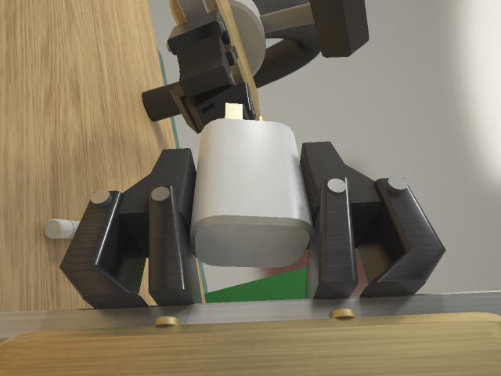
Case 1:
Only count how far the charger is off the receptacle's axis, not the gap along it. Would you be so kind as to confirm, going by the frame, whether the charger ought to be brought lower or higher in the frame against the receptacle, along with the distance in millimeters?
Lower, 6.9 mm
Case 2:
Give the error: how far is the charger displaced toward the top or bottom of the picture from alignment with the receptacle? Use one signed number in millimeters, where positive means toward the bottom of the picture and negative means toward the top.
-6.9 mm
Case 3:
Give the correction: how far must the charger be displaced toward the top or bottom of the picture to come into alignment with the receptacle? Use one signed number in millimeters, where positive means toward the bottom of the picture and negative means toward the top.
+6.9 mm
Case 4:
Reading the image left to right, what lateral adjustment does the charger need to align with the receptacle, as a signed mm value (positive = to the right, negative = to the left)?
+3.8 mm
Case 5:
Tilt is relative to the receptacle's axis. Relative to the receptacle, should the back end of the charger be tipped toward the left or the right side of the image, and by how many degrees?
Toward the right side, 25 degrees
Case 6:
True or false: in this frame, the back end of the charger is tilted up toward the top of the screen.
False
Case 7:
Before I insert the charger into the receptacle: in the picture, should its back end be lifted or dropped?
Lifted
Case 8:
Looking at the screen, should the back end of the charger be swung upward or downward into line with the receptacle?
upward
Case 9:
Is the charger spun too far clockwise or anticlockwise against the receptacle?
clockwise
